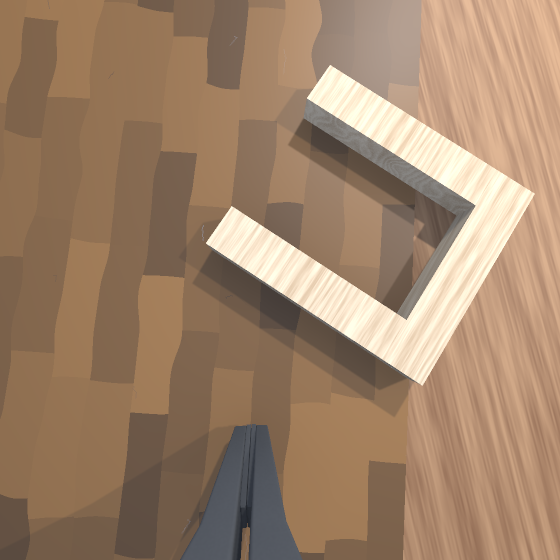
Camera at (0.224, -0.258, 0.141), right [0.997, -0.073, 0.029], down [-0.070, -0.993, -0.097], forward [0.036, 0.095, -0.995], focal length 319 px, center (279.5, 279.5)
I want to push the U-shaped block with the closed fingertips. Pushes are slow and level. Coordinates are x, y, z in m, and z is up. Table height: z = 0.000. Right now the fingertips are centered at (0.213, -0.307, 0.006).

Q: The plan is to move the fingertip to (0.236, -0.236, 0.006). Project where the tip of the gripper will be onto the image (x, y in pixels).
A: (294, 256)

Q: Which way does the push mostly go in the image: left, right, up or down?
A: up

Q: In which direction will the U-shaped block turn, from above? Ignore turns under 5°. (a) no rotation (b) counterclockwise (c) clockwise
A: c

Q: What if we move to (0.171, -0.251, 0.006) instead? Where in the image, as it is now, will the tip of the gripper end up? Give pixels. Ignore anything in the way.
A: (142, 303)
